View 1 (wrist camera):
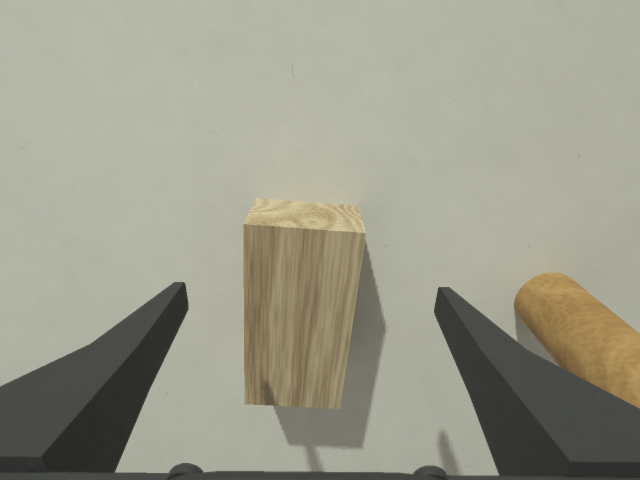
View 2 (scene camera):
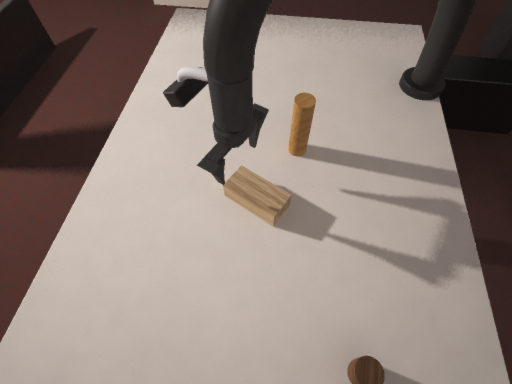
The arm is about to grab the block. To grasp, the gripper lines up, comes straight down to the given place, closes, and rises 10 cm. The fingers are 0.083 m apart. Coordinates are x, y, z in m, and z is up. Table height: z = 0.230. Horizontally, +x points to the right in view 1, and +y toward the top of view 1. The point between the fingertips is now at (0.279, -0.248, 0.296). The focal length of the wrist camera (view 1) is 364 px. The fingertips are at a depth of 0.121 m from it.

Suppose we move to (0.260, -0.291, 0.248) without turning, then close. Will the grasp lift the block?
Yes.

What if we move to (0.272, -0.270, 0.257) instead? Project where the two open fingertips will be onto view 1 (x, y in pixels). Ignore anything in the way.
(208, 287) and (389, 291)

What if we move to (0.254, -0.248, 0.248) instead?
(166, 235) and (349, 238)

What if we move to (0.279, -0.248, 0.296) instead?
(187, 296) and (435, 301)

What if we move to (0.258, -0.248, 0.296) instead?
(125, 295) and (375, 299)

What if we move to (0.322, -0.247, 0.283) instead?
(316, 273) and (541, 277)

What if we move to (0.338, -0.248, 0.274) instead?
(358, 261) and (569, 265)

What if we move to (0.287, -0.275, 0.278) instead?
(232, 326) and (433, 329)
